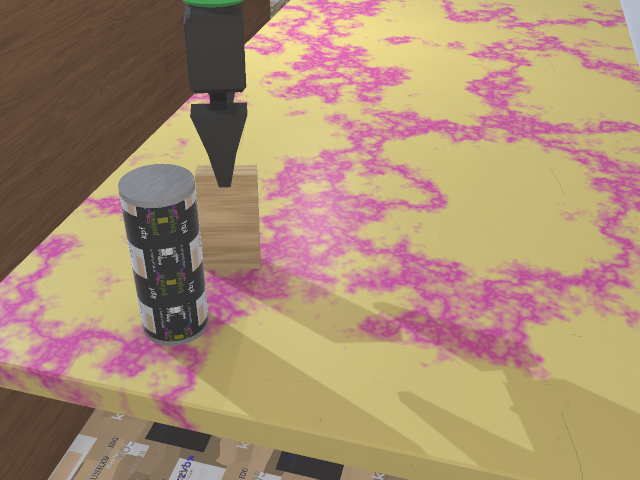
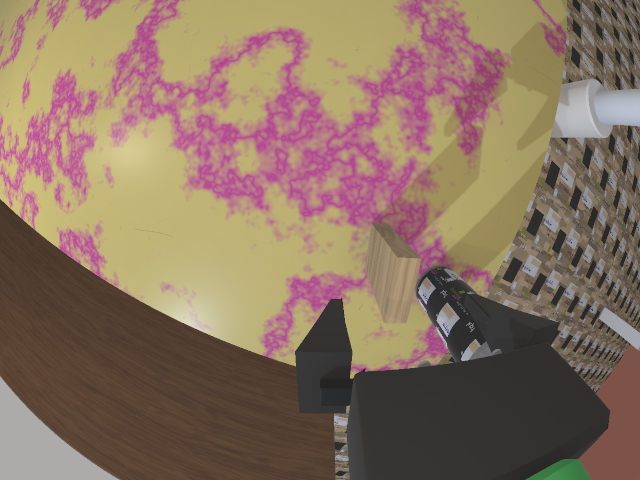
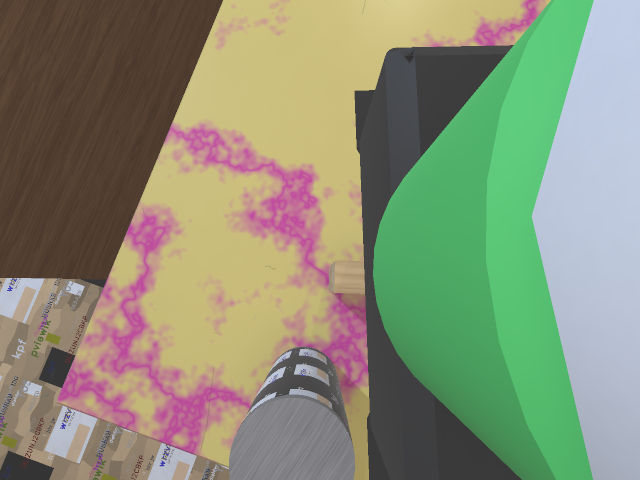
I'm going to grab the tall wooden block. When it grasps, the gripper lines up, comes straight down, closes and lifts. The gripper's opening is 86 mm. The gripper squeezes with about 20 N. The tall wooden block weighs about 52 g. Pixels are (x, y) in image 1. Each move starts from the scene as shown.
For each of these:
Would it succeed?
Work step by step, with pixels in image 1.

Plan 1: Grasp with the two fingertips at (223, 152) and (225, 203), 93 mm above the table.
Way in: clear.
The fingers overlap it by 5 mm from their tips.
Width at the pads: 17 mm
Once gripped, the pads press on it head-on.
Weight: about 52 g
Center of mass: (229, 219), 2 mm horizontally from the middle of where it's gripped
The pads can hold that.
Answer: Yes.

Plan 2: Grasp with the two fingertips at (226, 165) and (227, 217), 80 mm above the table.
Way in: clear.
The fingers overlap it by 18 mm from their tips.
Width at the pads: 17 mm
Once gripped, the pads press on it head-on.
Weight: about 52 g
Center of mass: (229, 219), 1 mm horizontally from the middle of where it's gripped
The pads can hold that.
Answer: Yes.

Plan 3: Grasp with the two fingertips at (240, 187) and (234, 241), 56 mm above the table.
Way in: clear.
The fingers overlap it by 42 mm from their tips.
Width at the pads: 16 mm
Once gripped, the pads press on it head-on.
Weight: about 52 g
Center of mass: (229, 219), 7 mm horizontally from the middle of where it's gripped
The pads can hold that.
Answer: Yes.
